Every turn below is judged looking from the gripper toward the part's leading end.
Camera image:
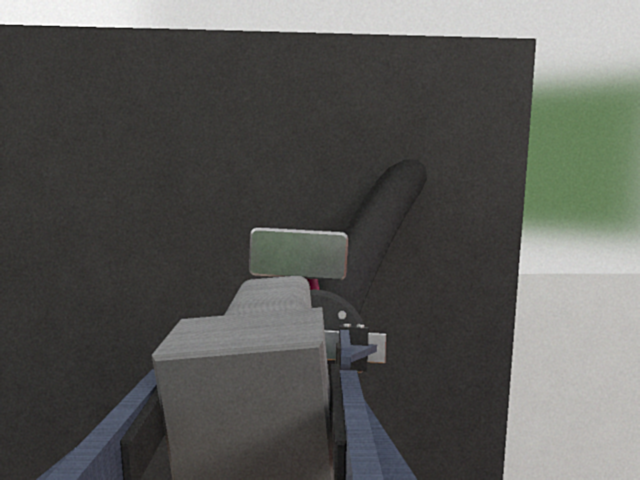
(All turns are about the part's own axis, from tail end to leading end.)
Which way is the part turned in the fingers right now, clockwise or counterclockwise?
counterclockwise

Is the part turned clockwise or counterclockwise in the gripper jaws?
counterclockwise
